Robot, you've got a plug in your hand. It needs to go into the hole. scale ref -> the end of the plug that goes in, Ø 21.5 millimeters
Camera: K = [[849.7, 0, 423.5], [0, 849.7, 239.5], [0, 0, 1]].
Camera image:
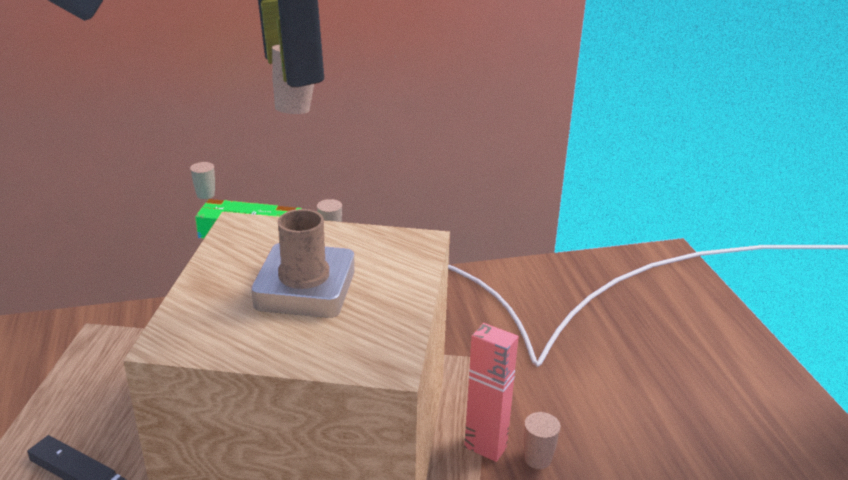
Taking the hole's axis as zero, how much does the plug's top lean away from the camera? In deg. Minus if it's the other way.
8

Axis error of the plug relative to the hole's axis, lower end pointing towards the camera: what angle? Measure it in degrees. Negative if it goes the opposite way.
8

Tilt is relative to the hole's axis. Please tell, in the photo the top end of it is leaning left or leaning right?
right

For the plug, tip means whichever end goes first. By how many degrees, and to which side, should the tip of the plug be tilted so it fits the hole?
6° to the right

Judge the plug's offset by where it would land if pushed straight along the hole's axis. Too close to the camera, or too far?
Too far.

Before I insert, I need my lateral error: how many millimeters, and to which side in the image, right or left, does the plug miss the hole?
0.8 mm, left

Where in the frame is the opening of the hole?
(300, 220)

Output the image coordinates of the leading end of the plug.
(292, 109)

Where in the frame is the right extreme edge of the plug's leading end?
(309, 110)

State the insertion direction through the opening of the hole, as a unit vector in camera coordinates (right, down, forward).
[-0.02, 0.85, 0.53]

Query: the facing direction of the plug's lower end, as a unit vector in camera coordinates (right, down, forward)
[-0.11, 0.91, 0.39]

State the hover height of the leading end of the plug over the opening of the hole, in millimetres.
64.2 mm

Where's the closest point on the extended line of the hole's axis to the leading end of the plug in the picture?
(294, 113)

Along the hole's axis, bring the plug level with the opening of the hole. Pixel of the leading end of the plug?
(298, 216)

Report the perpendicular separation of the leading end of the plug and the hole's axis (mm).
4.9 mm
